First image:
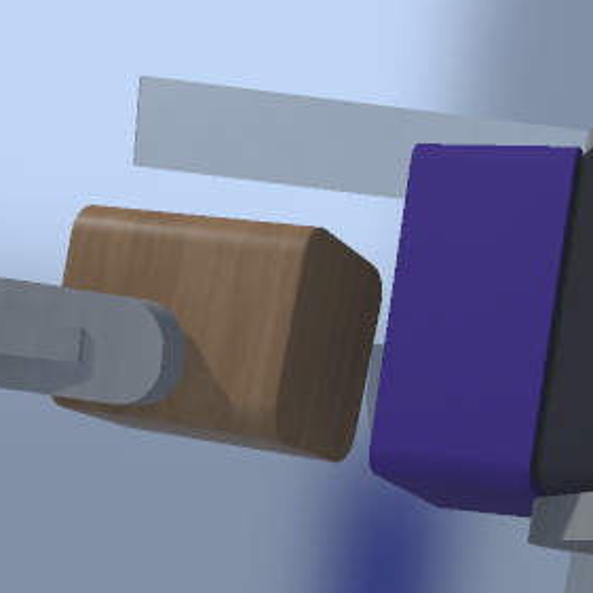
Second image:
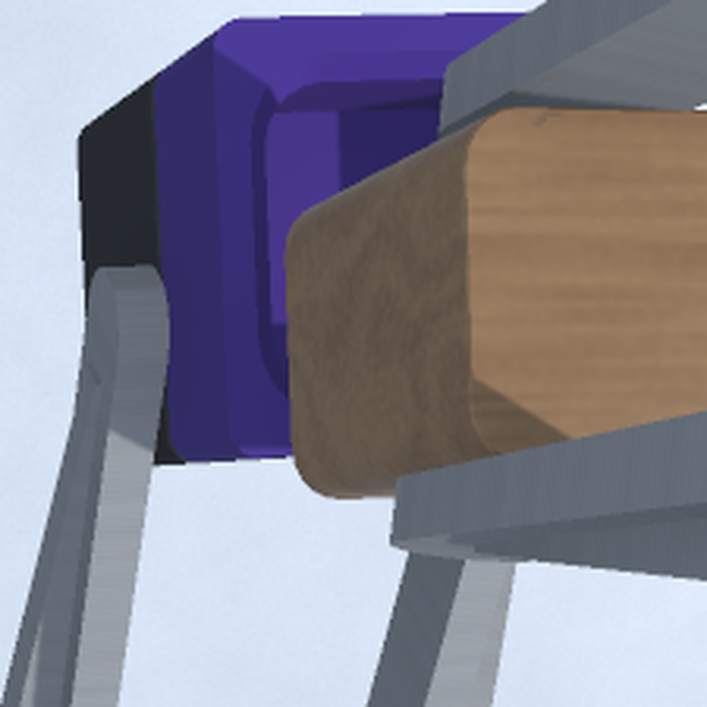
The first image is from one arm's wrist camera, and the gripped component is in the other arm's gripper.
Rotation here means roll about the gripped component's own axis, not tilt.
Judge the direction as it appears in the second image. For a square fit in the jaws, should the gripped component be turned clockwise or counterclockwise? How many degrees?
Clockwise, 9 degrees
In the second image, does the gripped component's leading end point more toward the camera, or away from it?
Away
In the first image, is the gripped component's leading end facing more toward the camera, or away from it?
Toward
